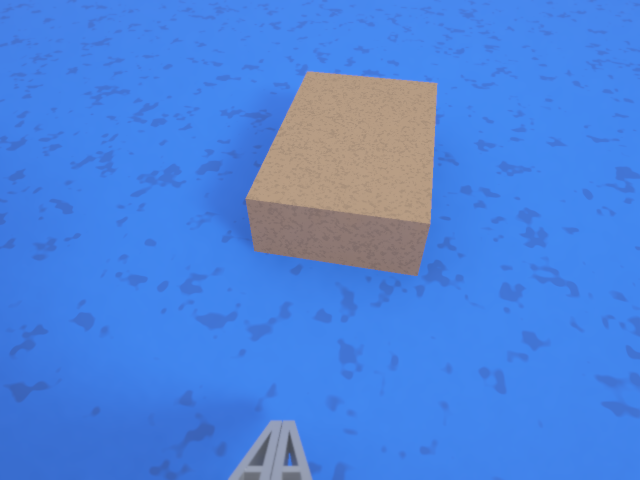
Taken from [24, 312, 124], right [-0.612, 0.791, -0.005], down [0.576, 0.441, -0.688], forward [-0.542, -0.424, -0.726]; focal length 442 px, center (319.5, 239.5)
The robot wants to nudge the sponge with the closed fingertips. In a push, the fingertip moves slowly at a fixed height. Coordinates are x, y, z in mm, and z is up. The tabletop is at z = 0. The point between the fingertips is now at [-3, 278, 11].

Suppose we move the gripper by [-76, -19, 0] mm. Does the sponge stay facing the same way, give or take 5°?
No

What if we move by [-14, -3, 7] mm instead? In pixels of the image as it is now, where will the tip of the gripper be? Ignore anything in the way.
[306, 369]
